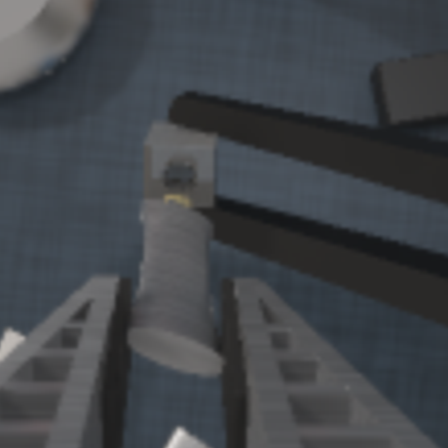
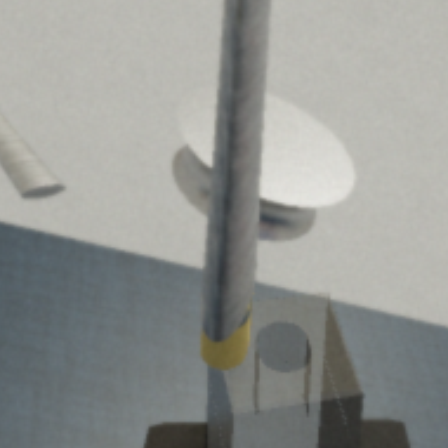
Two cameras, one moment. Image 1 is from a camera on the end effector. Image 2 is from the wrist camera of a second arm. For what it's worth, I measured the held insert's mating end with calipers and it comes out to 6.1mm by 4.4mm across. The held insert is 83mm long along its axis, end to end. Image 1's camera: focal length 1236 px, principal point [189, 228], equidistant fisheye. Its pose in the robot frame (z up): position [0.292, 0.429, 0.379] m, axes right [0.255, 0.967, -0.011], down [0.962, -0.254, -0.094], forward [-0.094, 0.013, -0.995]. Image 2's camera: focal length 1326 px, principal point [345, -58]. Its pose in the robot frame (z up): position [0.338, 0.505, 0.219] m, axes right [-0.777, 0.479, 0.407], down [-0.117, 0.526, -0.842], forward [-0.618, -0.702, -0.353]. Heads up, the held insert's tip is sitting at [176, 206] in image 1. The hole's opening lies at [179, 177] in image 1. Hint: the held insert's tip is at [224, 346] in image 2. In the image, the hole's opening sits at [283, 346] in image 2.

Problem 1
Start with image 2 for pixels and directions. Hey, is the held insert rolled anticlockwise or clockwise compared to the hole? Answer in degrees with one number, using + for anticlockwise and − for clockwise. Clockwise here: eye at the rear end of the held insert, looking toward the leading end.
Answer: -19

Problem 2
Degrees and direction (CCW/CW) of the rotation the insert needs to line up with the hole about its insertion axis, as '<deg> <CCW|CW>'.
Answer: 19 CCW

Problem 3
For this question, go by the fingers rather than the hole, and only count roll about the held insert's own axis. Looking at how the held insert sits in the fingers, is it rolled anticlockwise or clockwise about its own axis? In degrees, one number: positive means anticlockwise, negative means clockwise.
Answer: -19

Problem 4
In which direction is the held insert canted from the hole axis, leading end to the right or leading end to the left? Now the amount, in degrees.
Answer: Left, 2 degrees

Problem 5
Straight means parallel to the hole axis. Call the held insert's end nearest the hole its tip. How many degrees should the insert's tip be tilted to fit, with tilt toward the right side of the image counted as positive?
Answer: 2°

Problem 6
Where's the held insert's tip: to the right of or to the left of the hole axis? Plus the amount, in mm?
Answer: Left, 5.6 mm

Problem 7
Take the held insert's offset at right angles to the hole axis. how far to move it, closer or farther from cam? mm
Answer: farther, 0.8 mm

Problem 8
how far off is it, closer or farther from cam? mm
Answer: closer, 0.8 mm

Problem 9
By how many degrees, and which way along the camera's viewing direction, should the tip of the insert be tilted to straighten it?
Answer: 2° toward the camera

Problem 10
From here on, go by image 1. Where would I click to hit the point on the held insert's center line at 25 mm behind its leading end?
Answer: [176, 238]

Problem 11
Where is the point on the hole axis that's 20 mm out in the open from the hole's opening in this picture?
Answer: [174, 202]

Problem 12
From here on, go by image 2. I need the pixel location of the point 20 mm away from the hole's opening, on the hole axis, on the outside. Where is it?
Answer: [291, 178]

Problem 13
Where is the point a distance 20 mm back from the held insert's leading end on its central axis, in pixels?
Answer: [235, 182]

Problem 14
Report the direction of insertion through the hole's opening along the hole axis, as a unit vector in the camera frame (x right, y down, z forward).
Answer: [-0.06, 0.89, 0.45]

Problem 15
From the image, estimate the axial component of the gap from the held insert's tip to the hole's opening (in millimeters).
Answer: 0.7 mm

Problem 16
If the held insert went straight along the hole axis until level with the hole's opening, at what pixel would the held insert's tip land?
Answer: [224, 351]

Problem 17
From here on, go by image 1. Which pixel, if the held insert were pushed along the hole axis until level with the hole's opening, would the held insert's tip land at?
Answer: [177, 205]
